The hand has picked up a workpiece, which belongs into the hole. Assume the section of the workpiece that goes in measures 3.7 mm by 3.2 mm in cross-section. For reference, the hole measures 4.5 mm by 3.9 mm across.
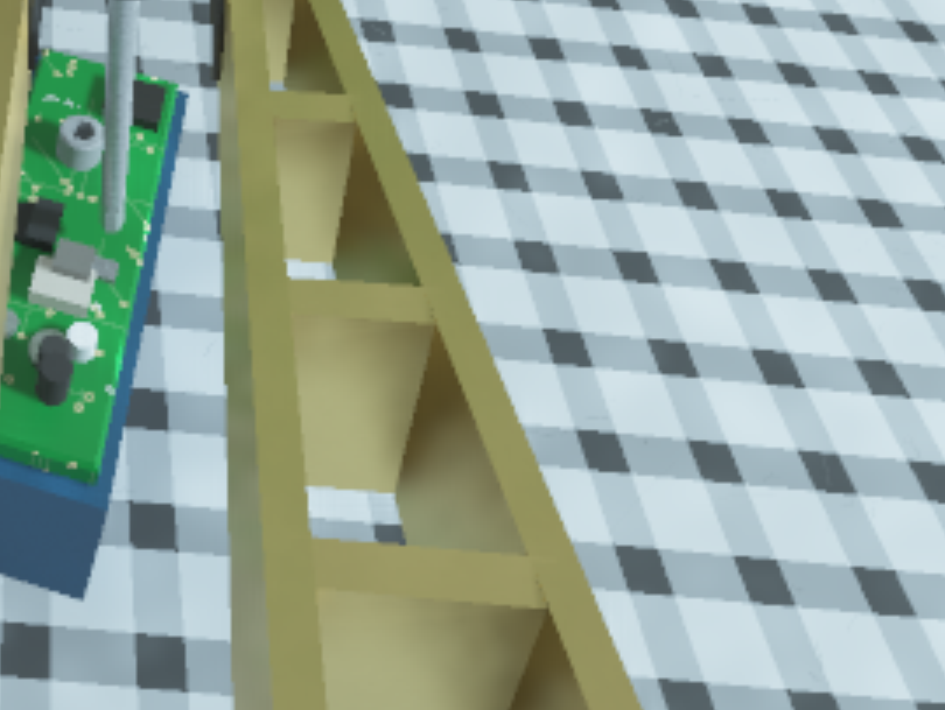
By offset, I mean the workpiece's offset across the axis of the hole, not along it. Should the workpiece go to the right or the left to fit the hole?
It should go to the left.
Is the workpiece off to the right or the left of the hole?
It's off to the right.
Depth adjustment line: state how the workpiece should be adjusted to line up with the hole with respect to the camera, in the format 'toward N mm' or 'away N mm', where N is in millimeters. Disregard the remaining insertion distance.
away 17.8 mm
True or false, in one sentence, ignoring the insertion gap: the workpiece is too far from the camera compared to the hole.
False, it is not too far from the camera.
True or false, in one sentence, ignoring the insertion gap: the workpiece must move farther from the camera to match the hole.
True, it must move farther from the camera.
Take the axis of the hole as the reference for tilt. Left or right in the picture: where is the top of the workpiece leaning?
Left
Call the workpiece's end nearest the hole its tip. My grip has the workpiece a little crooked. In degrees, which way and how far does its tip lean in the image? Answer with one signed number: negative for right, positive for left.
-4°
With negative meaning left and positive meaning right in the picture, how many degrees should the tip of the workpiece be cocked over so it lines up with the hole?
-4°
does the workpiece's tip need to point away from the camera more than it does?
no
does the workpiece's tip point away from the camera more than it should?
yes
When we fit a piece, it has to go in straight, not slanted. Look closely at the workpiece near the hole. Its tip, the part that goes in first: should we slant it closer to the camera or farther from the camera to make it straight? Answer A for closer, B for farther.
A
